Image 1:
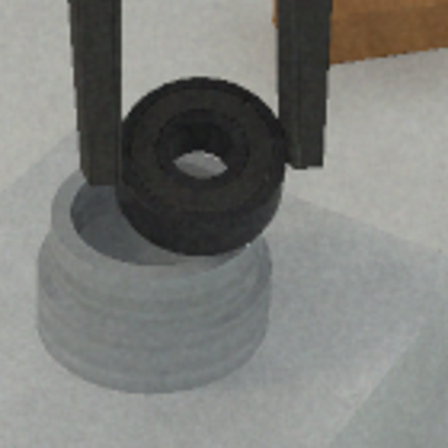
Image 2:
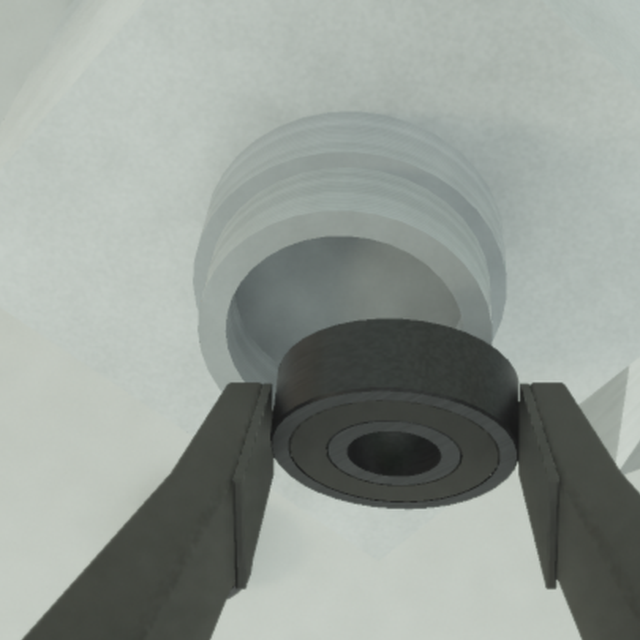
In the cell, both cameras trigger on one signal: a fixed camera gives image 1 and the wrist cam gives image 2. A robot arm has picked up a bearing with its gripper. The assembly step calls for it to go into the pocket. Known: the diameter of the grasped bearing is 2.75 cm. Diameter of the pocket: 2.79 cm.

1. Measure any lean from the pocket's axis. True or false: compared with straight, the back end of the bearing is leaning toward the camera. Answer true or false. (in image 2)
false
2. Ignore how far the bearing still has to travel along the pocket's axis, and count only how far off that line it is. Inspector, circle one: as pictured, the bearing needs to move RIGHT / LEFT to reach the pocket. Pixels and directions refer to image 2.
Left
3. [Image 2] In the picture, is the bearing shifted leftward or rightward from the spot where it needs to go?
It's shifted rightward.
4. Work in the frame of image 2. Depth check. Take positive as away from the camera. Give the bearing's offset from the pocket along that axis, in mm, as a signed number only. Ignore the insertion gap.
+1.5
